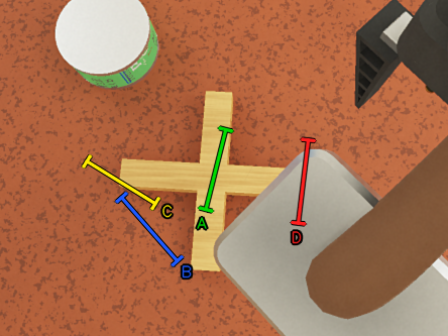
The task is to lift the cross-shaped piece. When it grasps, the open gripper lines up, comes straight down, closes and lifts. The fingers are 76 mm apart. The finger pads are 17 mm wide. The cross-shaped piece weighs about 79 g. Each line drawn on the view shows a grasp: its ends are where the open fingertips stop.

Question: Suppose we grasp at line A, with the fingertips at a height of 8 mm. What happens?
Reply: A finger hits the cross-shaped piece on the way in.
